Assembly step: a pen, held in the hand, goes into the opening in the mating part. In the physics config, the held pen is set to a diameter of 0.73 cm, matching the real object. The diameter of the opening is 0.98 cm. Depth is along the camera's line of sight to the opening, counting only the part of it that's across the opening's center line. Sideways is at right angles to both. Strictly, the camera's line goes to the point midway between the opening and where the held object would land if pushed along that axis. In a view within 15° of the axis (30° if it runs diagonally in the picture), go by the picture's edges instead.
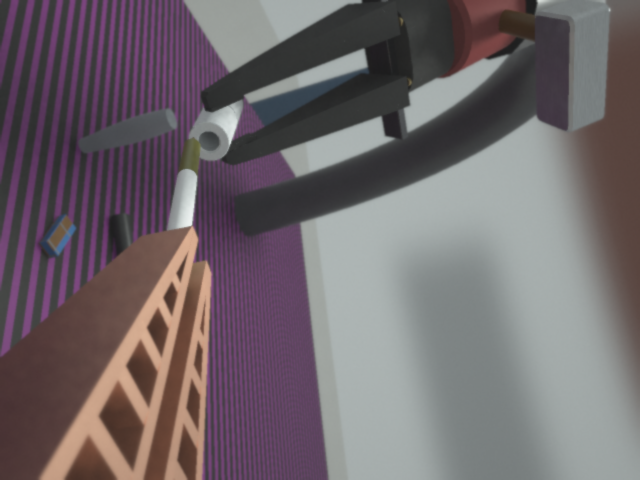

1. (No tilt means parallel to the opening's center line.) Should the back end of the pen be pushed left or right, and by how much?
Left, 6°

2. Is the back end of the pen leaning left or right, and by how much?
Right, 6°

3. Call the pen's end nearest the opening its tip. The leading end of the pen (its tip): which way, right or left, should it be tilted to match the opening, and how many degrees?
Right, 6°

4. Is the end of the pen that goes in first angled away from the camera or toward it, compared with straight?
away

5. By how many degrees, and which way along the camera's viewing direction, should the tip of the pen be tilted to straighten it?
5° toward the camera

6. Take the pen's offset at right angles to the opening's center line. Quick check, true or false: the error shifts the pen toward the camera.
True

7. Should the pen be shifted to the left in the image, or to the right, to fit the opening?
It should be shifted to the right.
